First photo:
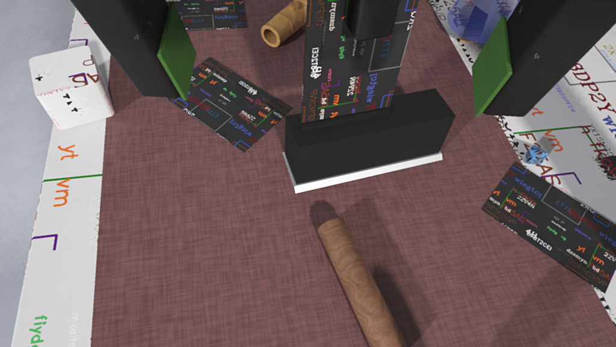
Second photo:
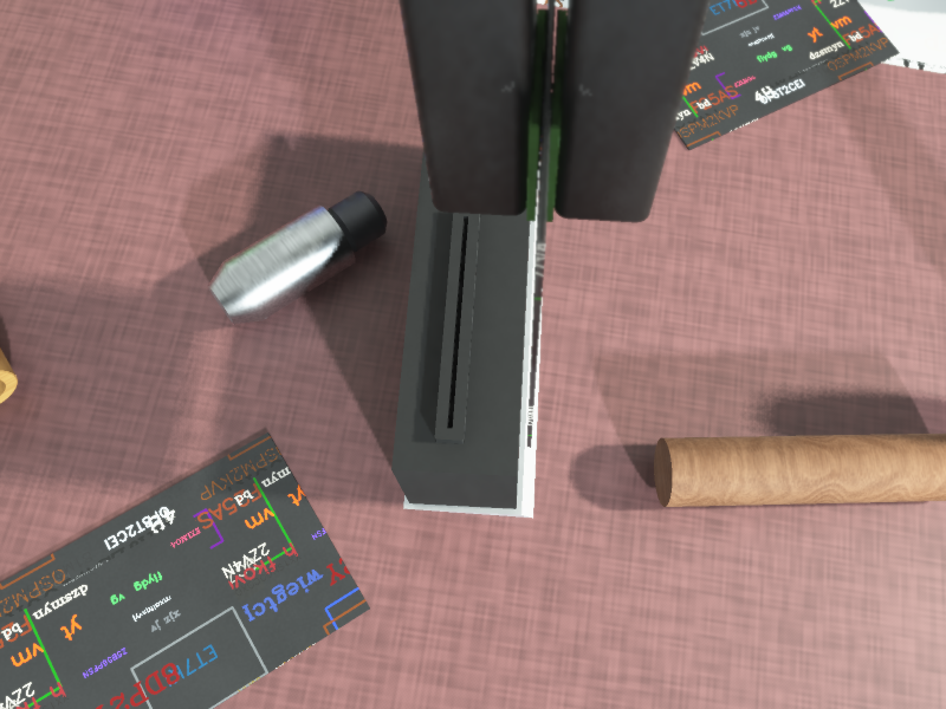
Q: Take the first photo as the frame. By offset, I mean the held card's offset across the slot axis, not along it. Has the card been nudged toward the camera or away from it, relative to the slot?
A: Toward it

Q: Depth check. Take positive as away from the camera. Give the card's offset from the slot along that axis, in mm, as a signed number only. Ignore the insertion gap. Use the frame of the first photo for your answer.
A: -20.1
